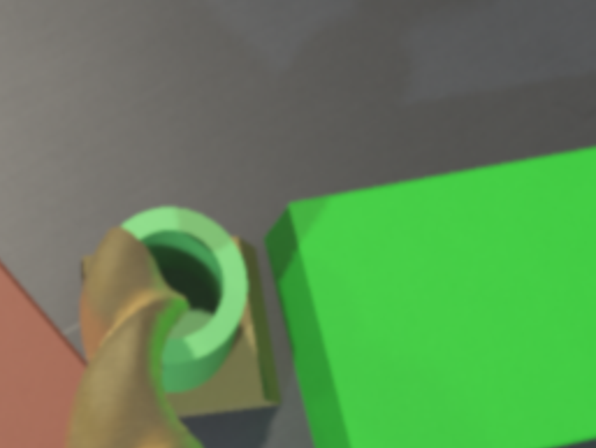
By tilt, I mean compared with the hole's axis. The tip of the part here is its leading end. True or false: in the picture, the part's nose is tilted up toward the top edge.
True
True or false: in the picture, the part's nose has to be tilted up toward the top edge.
False
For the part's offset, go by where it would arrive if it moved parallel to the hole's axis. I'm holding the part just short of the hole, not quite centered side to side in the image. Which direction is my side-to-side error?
Leftward.
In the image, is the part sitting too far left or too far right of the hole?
Left
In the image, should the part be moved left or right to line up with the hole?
Right
